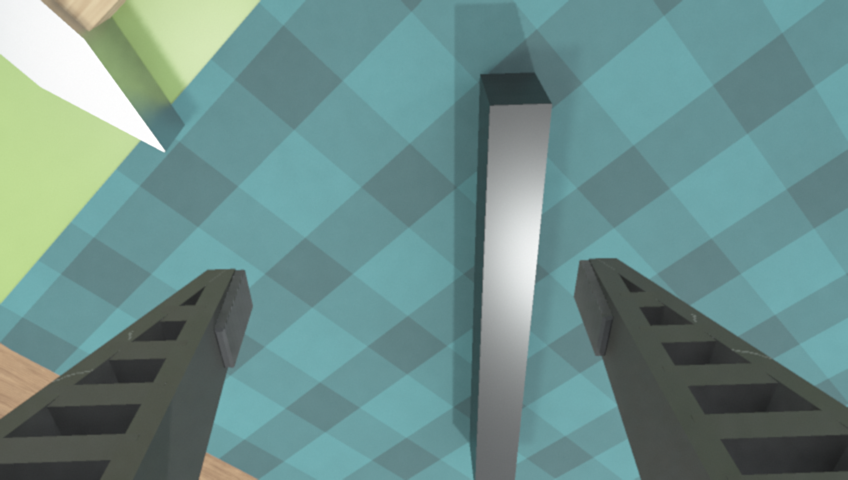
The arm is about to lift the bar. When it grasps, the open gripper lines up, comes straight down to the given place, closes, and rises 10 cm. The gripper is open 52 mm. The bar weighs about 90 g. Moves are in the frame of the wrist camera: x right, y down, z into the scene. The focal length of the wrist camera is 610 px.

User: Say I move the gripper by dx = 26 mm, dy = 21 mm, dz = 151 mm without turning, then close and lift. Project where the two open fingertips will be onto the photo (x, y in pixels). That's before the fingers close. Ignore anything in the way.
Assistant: (421, 309) and (548, 305)

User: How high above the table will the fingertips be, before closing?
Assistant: 9 mm

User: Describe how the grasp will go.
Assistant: It's held firmly, and lifts cleanly.

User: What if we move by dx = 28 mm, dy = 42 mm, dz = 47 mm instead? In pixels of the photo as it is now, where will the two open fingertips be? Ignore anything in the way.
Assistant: (424, 450) and (644, 442)

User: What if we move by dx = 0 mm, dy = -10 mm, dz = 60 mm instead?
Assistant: (316, 232) and (518, 226)

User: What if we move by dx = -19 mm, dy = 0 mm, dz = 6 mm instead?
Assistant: (148, 284) and (458, 275)

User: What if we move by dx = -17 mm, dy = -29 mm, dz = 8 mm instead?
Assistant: (161, 112) and (463, 105)
